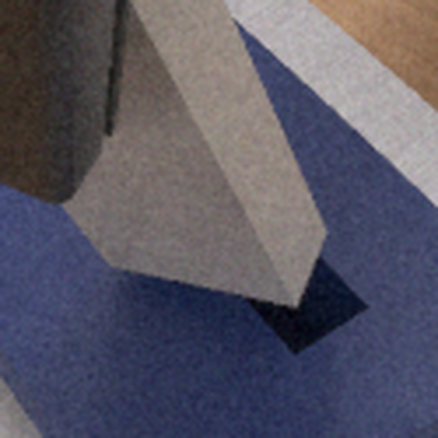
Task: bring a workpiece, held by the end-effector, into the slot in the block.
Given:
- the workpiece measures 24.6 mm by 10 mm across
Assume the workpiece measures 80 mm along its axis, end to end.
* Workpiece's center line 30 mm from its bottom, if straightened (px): [177, 67]
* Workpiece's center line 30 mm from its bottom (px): [124, 99]
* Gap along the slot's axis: 4.5 mm
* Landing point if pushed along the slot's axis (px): [222, 273]
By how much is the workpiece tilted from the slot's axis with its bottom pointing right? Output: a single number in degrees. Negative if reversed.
11
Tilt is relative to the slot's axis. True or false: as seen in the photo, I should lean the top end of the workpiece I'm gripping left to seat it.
False
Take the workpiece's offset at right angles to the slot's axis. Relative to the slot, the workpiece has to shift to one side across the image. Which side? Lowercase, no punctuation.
right
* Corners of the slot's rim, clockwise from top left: [177, 222], [247, 180], [369, 307], [295, 355]
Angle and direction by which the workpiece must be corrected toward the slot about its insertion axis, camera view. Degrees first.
32° clockwise
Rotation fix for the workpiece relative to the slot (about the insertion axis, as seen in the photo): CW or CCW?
CW
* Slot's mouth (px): [270, 263]
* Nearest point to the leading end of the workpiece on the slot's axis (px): [266, 240]
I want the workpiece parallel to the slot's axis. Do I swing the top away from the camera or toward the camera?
Away
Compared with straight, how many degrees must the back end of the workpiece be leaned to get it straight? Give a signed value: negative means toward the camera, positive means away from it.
+5°
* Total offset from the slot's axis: 5.9 mm
